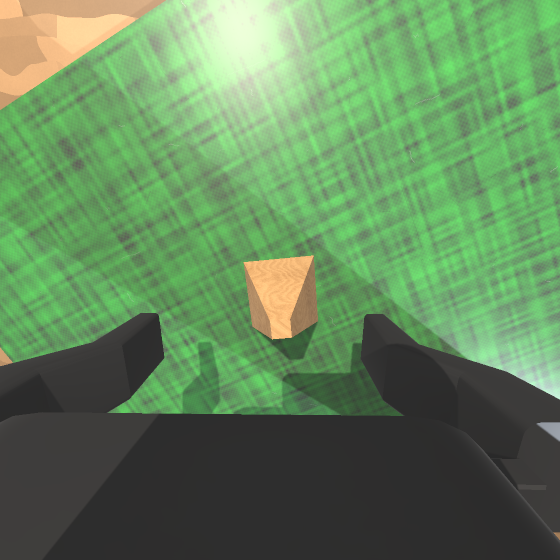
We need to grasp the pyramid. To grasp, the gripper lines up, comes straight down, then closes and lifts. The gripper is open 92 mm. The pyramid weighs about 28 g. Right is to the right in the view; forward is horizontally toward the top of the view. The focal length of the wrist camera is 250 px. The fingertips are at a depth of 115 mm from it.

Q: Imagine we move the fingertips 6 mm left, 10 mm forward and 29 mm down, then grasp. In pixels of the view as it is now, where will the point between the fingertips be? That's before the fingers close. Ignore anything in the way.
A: [254, 296]

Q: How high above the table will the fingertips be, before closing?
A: 26 mm

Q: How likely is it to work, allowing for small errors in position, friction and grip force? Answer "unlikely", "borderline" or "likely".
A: likely
